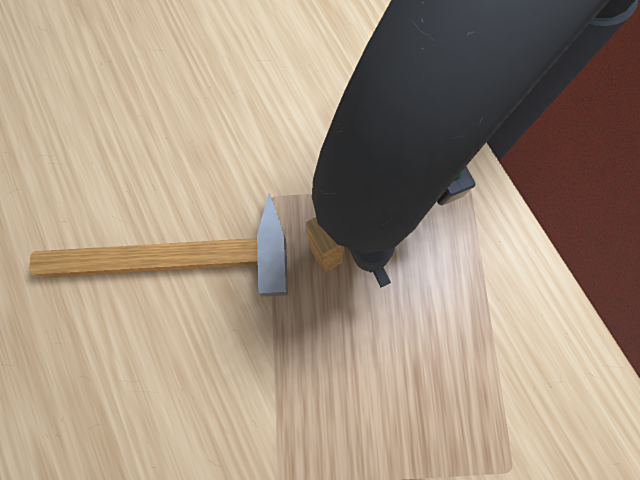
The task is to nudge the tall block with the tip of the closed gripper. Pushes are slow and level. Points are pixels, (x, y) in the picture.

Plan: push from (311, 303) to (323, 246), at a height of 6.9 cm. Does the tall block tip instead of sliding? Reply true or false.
true
